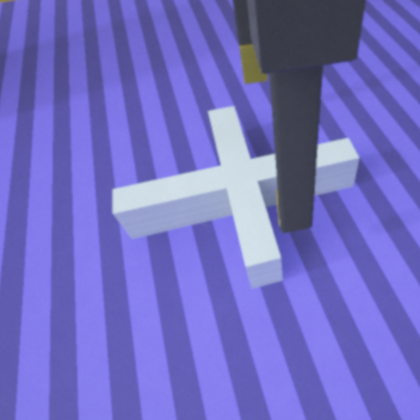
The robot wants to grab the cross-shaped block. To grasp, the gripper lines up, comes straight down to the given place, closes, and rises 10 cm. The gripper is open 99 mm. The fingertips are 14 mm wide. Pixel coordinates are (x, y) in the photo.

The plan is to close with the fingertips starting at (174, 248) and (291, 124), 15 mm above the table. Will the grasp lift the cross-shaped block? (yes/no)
yes
